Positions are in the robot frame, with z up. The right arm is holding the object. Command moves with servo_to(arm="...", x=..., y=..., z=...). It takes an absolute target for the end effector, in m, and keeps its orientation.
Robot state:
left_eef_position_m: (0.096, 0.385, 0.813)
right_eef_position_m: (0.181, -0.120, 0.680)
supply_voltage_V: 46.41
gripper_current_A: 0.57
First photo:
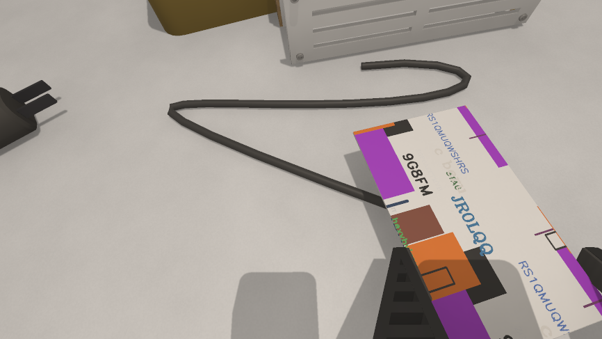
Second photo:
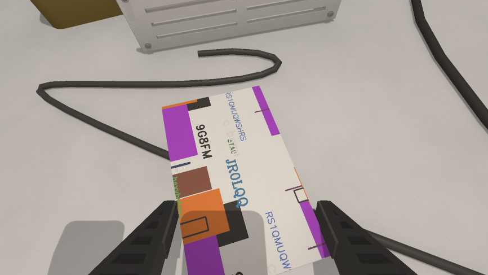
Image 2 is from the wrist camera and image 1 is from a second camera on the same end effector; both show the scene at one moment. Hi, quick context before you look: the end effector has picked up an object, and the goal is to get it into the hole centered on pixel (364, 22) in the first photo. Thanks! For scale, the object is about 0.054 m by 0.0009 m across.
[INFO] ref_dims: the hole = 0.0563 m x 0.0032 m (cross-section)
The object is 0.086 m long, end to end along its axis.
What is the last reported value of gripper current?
0.57 A
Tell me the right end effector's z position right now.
0.680
